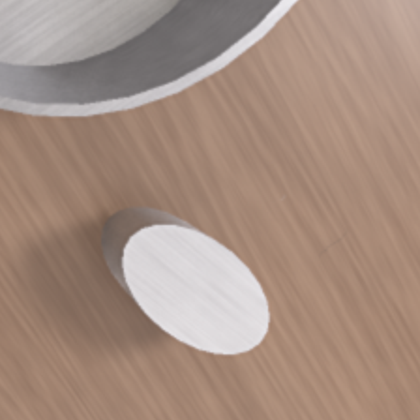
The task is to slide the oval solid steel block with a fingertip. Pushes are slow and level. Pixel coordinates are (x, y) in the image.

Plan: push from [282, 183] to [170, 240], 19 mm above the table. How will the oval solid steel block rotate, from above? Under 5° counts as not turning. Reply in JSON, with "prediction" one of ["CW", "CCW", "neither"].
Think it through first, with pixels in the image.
In the image, it goes mostly left.
The center of mass is at [181, 278].
The push's line passes above the center of mass.
Pushing left, above the center of mass, turns it counterclockwise.
Answer: {"prediction": "CCW"}
